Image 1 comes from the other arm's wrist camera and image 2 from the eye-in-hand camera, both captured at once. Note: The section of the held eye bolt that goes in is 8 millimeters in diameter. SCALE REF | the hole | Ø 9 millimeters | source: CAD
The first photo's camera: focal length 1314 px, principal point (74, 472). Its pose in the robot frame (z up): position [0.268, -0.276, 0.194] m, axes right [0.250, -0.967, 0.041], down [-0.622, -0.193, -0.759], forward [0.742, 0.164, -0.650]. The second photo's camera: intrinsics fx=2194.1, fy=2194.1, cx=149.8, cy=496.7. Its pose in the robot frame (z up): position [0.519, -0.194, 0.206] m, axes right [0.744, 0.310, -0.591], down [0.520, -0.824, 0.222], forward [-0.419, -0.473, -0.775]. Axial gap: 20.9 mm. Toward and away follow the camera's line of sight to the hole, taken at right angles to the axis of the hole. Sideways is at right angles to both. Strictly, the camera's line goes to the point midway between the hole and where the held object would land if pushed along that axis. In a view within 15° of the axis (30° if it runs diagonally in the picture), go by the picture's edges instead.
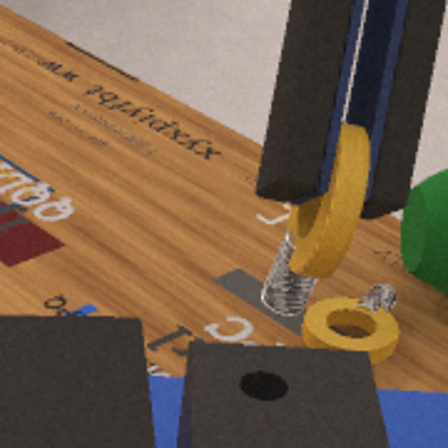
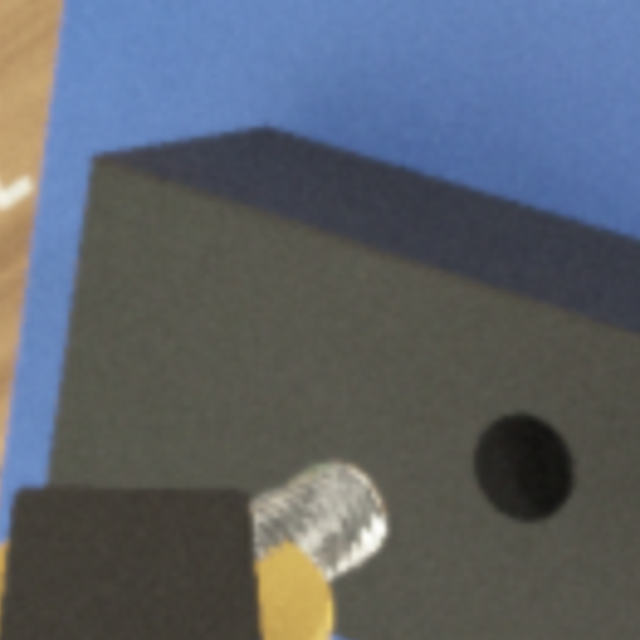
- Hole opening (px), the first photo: (263, 385)
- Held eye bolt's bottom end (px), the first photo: (281, 302)
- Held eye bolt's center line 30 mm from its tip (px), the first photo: (345, 155)
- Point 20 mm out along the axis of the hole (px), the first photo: (279, 293)
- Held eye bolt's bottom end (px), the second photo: (346, 509)
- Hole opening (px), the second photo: (523, 468)
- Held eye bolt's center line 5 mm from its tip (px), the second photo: (303, 533)
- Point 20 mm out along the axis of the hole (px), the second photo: (398, 525)
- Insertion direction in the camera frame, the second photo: [0.59, -0.22, 0.78]
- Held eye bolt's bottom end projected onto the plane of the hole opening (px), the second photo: (479, 451)
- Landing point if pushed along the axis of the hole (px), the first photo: (265, 399)

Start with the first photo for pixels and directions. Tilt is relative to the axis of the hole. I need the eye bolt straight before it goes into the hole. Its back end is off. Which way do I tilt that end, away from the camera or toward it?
Away from the camera.

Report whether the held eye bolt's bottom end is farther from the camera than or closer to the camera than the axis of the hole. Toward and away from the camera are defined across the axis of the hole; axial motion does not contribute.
Closer

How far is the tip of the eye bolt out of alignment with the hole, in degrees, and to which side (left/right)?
11 degrees, left

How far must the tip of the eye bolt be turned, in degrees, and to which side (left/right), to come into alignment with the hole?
11 degrees, right
